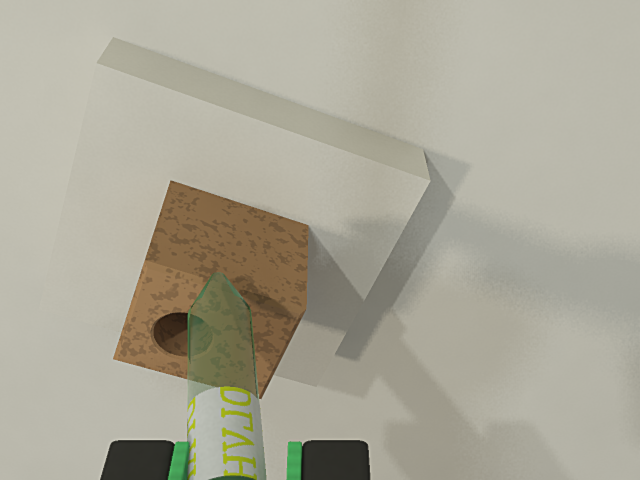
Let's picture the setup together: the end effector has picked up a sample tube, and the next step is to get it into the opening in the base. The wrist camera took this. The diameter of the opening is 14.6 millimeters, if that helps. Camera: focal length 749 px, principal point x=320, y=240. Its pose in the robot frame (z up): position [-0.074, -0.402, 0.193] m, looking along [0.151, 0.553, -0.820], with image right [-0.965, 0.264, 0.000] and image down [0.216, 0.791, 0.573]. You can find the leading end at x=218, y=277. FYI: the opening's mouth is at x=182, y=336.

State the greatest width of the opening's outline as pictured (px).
60 px
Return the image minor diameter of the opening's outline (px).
43 px
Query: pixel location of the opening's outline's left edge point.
x=153, y=331
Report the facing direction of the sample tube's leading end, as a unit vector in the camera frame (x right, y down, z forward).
[-0.13, -0.64, 0.76]
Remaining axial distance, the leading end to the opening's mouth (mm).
1.8 mm
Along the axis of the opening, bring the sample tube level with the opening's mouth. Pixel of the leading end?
x=218, y=272
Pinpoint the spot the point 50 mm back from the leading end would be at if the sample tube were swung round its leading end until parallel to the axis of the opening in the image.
x=186, y=453
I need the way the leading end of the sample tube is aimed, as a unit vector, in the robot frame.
[0.11, -0.12, -0.99]
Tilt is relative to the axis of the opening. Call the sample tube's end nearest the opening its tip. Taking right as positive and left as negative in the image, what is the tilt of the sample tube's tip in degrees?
-9°
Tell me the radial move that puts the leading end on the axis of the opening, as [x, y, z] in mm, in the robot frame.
[15.3, 16.3, 0.0]
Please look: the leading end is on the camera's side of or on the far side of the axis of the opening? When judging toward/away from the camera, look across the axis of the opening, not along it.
camera's side
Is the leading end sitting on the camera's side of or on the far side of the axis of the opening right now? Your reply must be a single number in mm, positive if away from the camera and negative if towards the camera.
-21.7
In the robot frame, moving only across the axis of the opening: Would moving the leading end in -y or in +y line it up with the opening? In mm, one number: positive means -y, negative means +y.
-16.3
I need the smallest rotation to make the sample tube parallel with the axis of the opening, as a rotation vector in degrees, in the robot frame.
[7, 6, 0]
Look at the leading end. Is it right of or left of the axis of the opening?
right
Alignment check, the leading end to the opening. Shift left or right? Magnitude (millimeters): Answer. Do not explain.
left, 5.4 mm
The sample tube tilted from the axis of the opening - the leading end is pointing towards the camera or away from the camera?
towards
